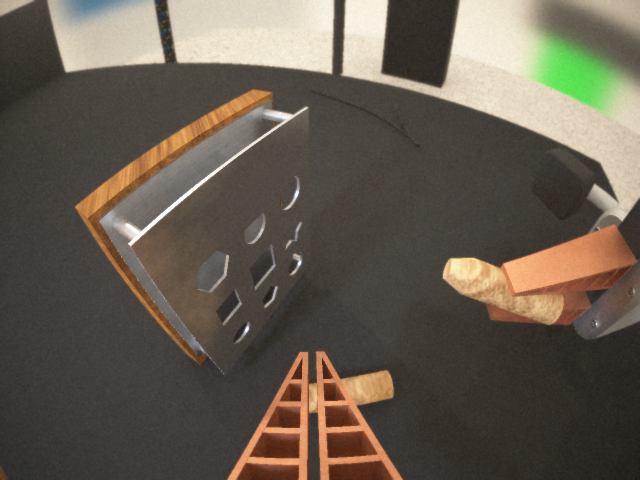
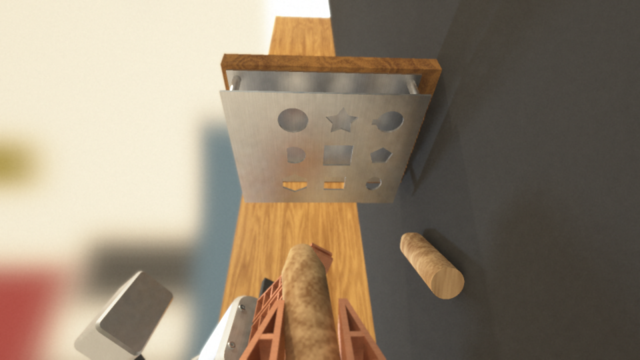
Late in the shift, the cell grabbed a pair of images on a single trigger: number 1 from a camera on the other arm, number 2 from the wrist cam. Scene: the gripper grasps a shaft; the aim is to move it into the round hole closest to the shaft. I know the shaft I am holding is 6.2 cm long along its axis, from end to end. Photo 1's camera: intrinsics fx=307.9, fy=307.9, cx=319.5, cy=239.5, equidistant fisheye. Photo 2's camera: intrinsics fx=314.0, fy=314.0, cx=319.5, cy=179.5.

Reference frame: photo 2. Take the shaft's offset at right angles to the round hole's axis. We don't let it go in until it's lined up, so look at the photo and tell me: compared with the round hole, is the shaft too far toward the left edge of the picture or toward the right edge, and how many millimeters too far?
Toward the right edge, 6 mm
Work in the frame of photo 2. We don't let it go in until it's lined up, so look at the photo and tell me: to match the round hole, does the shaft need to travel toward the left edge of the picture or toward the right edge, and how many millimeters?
Toward the left edge, 6 mm
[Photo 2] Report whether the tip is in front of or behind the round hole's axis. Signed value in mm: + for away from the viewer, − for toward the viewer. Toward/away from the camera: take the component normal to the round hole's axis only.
2
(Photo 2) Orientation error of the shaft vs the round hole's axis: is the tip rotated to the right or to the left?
left
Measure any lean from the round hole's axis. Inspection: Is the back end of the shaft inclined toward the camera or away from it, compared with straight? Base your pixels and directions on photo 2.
The back end is inclined 9° toward the camera.
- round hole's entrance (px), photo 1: [290, 193]
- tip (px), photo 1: [447, 268]
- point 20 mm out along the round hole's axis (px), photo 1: [325, 206]
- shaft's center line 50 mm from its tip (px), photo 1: [535, 301]
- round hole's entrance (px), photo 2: [293, 120]
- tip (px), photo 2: [301, 251]
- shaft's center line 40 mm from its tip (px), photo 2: [312, 351]
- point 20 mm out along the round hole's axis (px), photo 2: [292, 144]
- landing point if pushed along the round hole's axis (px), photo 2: [302, 123]
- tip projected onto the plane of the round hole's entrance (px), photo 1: [288, 204]
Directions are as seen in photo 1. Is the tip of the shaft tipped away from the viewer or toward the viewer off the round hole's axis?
toward
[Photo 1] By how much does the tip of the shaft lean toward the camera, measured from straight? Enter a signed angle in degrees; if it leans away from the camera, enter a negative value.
11°
